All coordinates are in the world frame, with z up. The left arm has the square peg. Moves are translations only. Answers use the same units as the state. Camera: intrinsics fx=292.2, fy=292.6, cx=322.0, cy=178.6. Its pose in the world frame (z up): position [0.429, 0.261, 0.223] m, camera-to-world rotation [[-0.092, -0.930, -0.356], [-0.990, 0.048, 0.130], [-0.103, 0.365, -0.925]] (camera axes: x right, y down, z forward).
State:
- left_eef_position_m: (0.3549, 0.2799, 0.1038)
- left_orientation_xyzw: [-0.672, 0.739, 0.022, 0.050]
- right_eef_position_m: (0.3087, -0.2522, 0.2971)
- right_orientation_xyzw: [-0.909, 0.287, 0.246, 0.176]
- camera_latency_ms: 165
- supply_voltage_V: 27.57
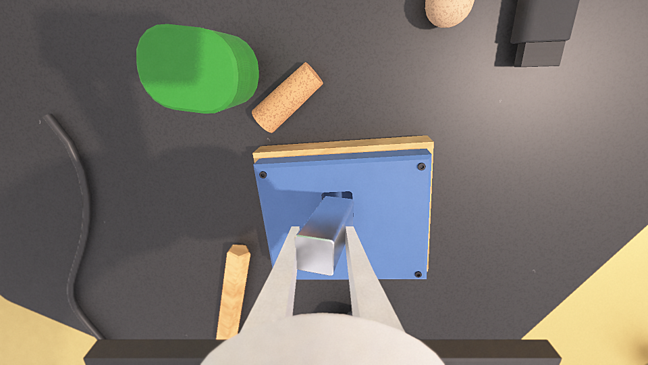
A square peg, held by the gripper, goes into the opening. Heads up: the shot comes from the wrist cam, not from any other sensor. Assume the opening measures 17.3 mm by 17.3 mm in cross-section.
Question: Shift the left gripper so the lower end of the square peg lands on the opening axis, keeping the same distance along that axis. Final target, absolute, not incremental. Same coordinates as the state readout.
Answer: (0.3554, 0.2807, 0.1038)
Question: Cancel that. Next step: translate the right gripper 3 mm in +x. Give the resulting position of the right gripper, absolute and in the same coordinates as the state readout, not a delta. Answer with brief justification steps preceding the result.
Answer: Now at (0.3087, -0.2522, 0.2971)
Move by (0.0030, 0.0000, 0.0000)
x: 0.3087 + 0.0030 = 0.3117
y: -0.2522 + 0.0000 = -0.2522
z: 0.2971 + 0.0000 = 0.2971
=> (0.3117, -0.2522, 0.2971)
